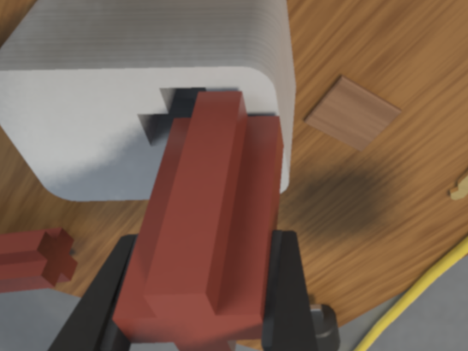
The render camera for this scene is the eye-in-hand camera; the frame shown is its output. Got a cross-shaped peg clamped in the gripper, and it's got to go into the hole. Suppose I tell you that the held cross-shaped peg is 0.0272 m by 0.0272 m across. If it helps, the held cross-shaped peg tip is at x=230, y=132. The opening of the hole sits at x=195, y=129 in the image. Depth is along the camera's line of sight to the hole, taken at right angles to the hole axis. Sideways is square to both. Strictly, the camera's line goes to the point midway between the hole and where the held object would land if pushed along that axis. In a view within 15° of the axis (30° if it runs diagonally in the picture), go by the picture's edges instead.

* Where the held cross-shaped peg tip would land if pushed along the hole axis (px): x=232, y=125
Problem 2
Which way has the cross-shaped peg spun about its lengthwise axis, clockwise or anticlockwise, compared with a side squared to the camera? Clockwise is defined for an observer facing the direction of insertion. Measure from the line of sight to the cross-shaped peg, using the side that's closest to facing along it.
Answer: Anticlockwise
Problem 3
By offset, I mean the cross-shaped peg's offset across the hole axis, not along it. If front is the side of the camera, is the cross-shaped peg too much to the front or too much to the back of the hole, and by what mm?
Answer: Too much to the front, 4.8 mm.
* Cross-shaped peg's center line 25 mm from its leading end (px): x=217, y=203
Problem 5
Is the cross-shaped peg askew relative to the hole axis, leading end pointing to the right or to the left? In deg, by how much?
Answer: 0.2 degrees left
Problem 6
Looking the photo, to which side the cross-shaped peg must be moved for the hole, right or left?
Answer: Left
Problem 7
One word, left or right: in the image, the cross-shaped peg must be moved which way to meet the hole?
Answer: left
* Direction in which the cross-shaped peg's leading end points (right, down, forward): [-0.04, -0.76, 0.65]
